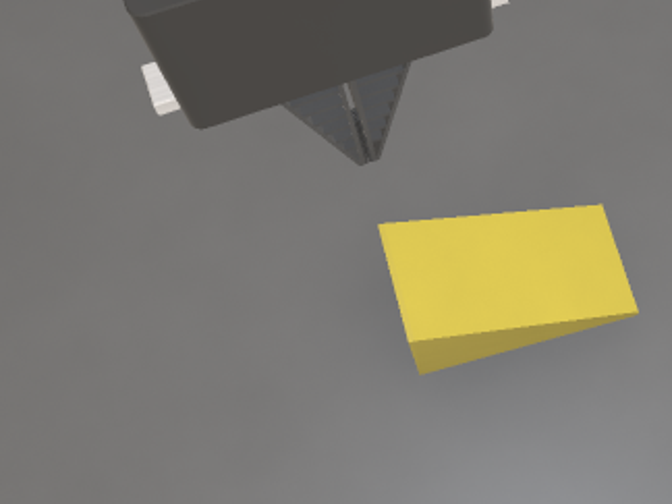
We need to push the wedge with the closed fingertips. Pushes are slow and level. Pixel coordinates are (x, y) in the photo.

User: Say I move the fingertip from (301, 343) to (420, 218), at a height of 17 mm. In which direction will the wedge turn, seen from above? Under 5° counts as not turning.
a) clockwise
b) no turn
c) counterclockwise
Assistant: a
